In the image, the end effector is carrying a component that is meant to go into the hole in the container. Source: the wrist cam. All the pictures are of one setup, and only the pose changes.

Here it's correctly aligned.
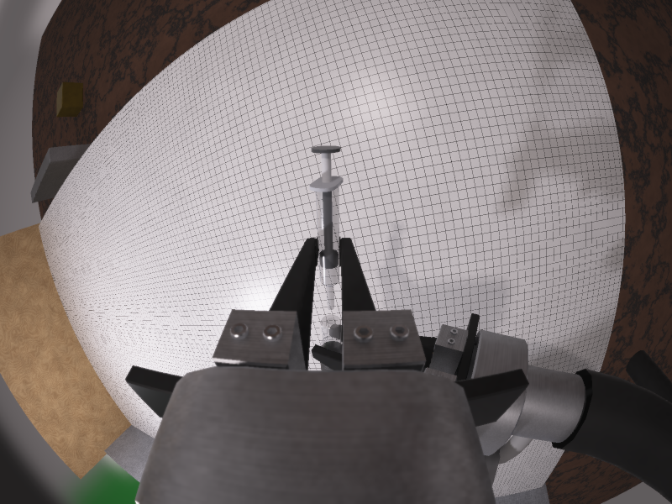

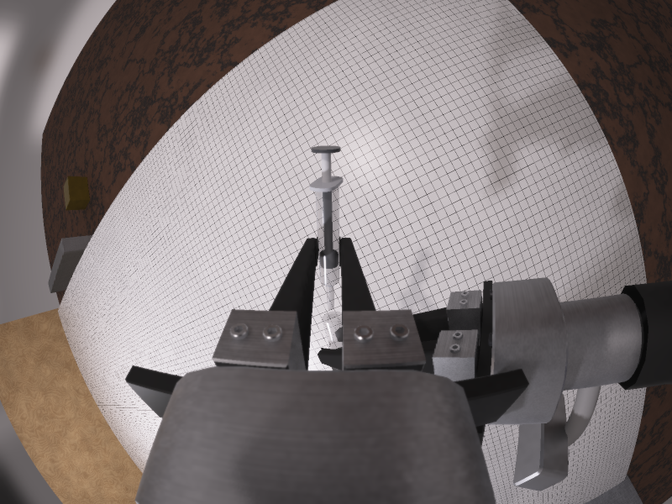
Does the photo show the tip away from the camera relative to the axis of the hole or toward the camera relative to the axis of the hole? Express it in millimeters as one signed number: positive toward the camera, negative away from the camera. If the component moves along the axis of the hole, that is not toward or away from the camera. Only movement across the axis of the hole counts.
-6
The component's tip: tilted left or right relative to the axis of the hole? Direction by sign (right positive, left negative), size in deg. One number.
-10
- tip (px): x=330, y=308
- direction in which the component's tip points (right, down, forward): [0.01, 0.86, 0.51]
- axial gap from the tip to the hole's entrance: 2 mm
